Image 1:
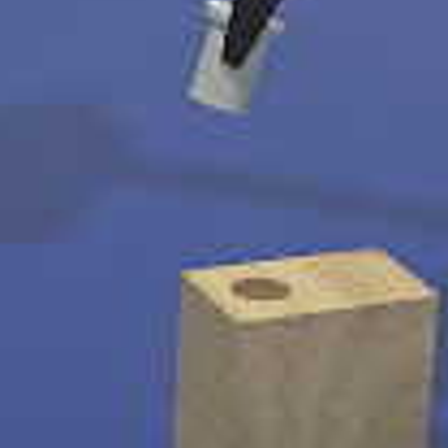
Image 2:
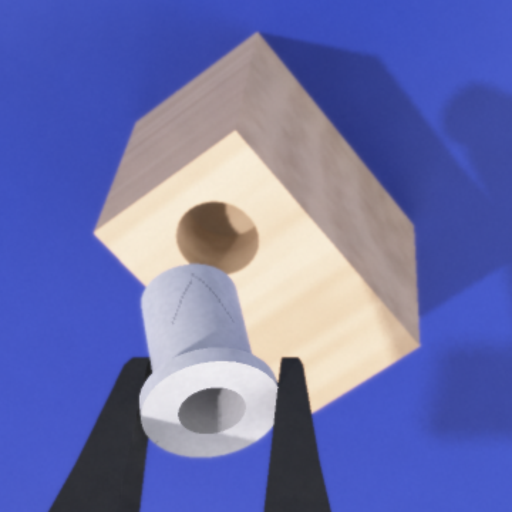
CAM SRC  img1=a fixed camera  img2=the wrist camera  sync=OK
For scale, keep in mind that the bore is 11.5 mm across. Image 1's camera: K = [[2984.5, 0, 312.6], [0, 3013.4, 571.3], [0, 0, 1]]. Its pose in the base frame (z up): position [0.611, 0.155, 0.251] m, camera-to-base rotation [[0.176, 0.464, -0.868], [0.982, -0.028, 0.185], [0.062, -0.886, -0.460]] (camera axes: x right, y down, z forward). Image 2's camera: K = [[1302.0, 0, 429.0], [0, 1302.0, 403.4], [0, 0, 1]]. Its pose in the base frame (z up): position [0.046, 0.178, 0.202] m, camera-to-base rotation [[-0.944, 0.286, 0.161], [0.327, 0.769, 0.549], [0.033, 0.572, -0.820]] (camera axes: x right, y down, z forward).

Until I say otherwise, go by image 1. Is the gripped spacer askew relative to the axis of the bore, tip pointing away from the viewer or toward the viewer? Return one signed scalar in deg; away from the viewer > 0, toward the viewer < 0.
-11
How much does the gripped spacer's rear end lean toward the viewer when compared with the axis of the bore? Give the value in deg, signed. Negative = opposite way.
-11
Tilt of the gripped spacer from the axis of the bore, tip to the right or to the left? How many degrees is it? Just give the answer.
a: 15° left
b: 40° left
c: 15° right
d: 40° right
a
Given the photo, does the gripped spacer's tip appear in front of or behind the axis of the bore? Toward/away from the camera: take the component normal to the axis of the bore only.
behind
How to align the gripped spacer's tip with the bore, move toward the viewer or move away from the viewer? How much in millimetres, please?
toward, 2.9 mm
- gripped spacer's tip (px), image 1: (216, 103)
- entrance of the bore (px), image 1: (260, 289)
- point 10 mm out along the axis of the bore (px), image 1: (263, 239)
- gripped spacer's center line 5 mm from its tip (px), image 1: (225, 77)
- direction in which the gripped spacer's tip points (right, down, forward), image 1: [-0.31, 0.91, 0.27]
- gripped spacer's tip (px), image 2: (189, 300)
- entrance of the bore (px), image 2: (217, 238)
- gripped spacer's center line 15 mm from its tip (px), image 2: (209, 396)
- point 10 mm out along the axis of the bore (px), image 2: (210, 274)
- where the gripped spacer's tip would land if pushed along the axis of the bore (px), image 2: (220, 170)
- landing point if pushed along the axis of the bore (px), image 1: (208, 280)
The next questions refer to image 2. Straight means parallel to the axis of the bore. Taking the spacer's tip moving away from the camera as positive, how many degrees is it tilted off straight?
-9°
